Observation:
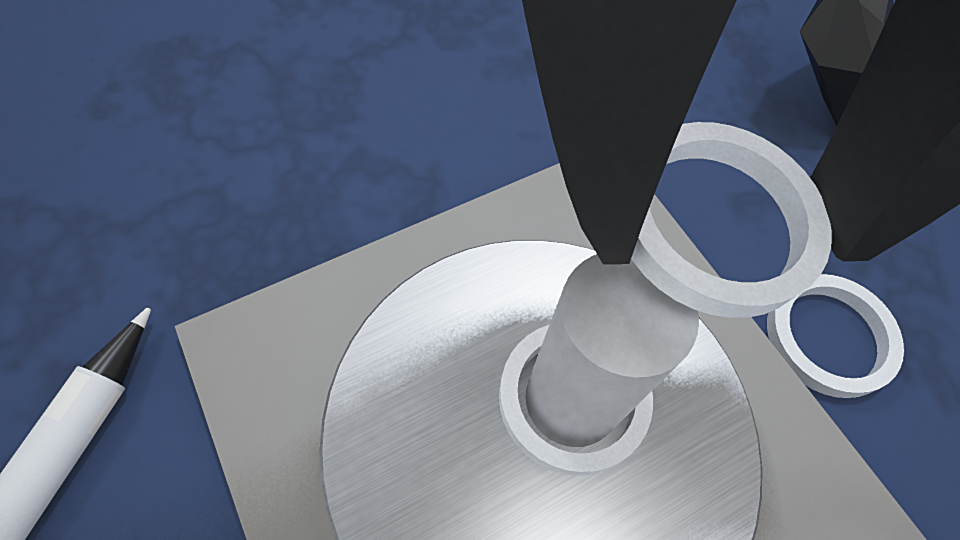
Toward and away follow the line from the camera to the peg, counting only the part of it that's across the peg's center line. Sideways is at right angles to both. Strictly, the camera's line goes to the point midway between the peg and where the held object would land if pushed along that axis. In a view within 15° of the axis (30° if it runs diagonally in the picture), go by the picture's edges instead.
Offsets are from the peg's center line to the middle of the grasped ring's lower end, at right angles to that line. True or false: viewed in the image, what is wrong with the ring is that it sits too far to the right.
True
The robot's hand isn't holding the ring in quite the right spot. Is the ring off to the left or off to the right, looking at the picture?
It's off to the right.
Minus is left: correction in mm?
-3 mm
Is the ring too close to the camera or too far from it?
Too far
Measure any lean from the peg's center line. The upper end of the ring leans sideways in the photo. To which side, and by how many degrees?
Right, 4°
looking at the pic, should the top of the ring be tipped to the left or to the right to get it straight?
left
